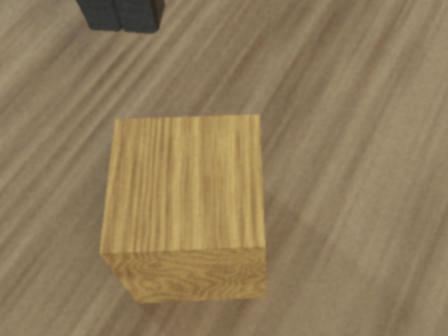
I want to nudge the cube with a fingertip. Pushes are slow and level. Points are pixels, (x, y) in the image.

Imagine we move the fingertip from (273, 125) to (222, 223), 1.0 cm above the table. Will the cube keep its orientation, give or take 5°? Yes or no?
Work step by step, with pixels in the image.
In the image, it goes mostly down.
The center of mass is at (195, 213). Projected to the push's height, it's at (200, 229).
The push's line passes right of the center of mass.
Pushing down, right of the center of mass, turns it clockwise.
Answer: No
